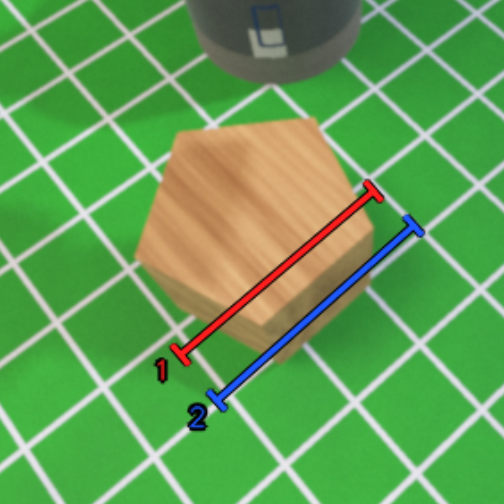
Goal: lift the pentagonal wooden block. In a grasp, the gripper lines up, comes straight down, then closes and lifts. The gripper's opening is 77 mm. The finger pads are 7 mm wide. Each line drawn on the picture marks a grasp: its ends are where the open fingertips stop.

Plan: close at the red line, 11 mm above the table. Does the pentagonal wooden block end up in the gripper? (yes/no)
yes
